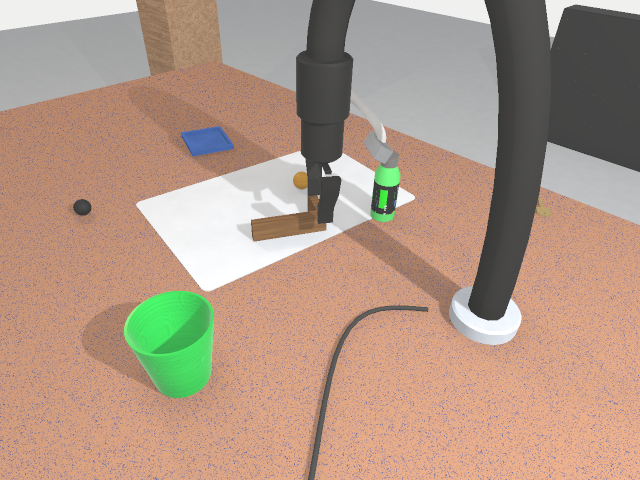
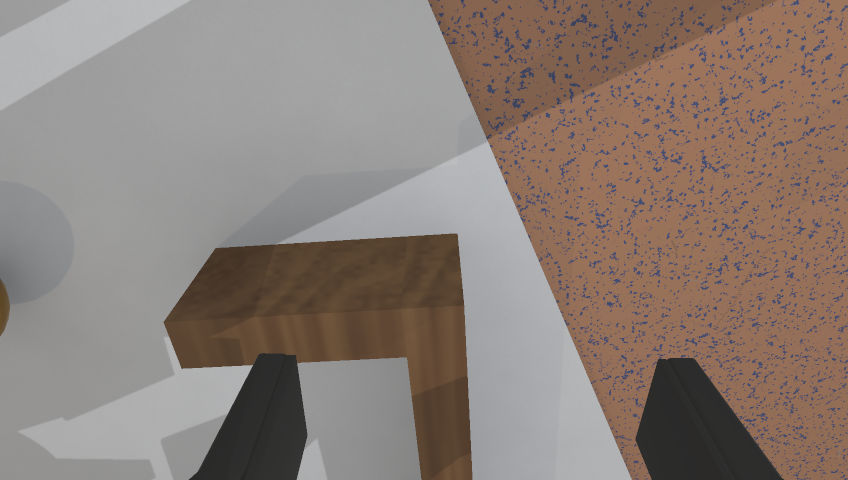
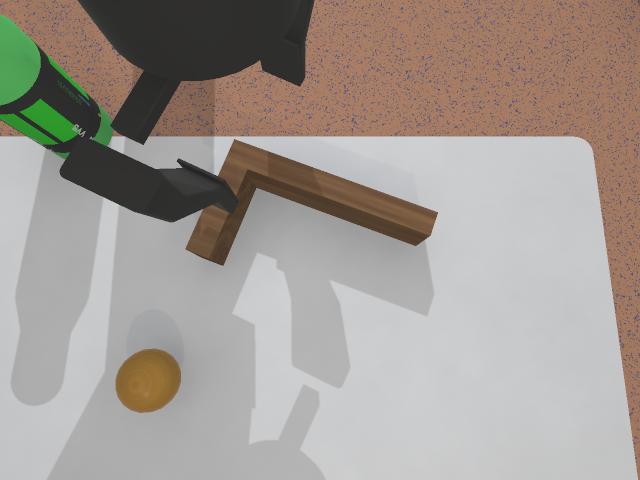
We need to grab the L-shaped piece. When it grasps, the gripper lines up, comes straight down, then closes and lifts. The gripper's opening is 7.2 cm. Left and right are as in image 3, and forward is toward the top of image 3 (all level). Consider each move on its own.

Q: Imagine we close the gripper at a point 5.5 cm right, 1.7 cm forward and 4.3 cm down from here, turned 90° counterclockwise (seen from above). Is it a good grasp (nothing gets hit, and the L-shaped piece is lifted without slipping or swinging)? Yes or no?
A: No

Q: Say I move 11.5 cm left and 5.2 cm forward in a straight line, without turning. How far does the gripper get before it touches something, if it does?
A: About 9.1 cm

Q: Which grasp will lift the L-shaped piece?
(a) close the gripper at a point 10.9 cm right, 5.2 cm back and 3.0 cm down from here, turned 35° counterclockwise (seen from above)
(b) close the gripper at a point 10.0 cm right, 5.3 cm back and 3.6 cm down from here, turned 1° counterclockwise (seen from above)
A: (b)

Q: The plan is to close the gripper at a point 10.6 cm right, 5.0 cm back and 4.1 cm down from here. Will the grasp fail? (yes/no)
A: no

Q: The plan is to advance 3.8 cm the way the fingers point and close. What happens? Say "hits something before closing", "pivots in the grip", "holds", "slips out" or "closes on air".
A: hits something before closing

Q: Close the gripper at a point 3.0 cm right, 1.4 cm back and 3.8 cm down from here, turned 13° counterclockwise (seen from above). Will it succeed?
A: Yes.
